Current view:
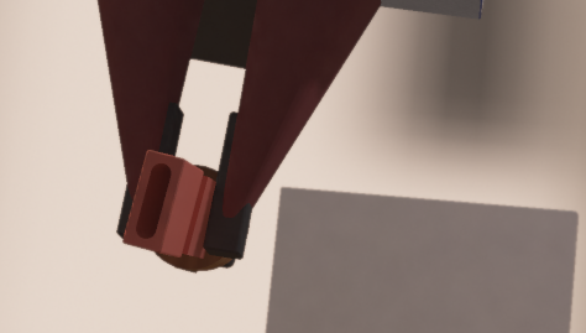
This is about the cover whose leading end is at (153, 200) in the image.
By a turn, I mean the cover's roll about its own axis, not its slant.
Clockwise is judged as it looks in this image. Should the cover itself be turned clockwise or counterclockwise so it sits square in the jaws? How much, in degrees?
5° counterclockwise
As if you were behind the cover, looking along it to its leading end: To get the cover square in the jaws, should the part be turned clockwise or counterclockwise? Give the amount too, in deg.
5° clockwise
